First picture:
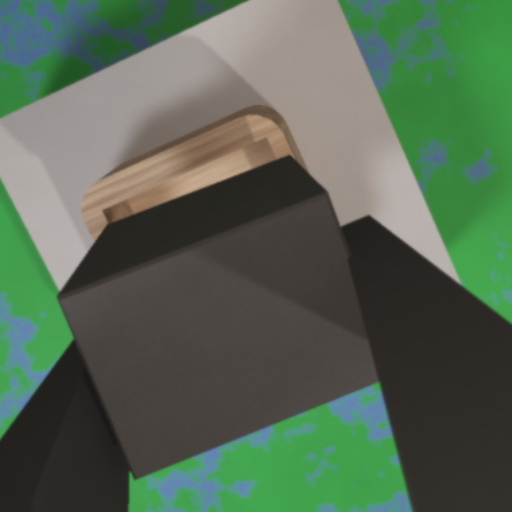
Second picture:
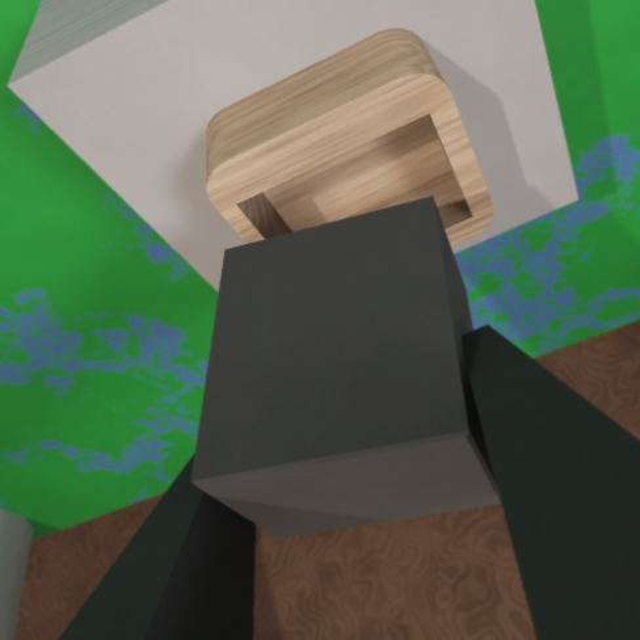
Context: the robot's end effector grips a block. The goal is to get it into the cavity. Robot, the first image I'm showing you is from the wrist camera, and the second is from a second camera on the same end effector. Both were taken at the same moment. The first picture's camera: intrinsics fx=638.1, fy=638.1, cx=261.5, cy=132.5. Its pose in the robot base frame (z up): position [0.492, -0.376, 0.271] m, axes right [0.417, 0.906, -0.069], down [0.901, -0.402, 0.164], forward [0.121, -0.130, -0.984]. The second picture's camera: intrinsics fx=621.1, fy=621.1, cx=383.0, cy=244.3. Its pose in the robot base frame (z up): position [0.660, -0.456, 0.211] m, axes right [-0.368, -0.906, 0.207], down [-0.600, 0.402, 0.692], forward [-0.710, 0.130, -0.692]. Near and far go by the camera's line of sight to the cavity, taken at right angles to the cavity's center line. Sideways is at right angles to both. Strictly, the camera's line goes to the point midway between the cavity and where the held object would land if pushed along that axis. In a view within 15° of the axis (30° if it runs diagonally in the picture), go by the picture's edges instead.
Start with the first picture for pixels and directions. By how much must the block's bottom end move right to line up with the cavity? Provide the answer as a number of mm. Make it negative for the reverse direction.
-5.4

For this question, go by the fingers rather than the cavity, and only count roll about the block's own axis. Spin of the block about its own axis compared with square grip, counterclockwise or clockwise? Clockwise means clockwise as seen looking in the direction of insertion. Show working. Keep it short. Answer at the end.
Across its leading end, its midline runs from (135, 286) to (310, 218)
Square in the fingers, that would run from (138, 292) to (308, 212)
So it's rolled about 4° clockwise
Answer: clockwise

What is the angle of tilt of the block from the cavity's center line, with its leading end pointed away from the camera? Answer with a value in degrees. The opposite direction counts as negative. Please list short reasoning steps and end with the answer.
Leading end at (223, 252)
50 mm back along its center line: (228, 318)
If it were straight, that would be at (193, 336)
The difference has a component of 28.4 px closer to the camera
At about 4.47 px/mm, that's 28.4 / 4.47 = 6.4 mm
Its back end leans asin(6.4 / 50) = 7° that way, so its leading end points farther from the camera
Answer: 7

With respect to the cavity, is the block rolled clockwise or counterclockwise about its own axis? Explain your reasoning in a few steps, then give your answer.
Across its leading end, its midline runs from (135, 286) to (310, 218)
Matched to the cavity, that would run from (138, 292) to (308, 212)
So it's rolled about 4° clockwise
Answer: clockwise

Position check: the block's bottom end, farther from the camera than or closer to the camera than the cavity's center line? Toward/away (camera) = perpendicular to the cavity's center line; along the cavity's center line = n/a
closer

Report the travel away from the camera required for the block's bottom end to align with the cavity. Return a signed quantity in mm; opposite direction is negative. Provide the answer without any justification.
4.1

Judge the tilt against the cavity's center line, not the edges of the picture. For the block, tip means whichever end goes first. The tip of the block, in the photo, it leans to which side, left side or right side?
left

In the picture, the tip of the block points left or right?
left
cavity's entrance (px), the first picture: (211, 234)
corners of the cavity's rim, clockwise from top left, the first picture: (101, 210), (266, 137), (323, 259), (160, 326)
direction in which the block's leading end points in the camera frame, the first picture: [-0.08, -0.09, 0.99]
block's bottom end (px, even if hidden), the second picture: (352, 268)
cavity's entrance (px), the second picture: (361, 210)
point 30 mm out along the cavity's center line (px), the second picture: (383, 286)
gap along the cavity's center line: 20.6 mm
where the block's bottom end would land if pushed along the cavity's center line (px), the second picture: (339, 217)
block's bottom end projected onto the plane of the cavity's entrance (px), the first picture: (232, 229)
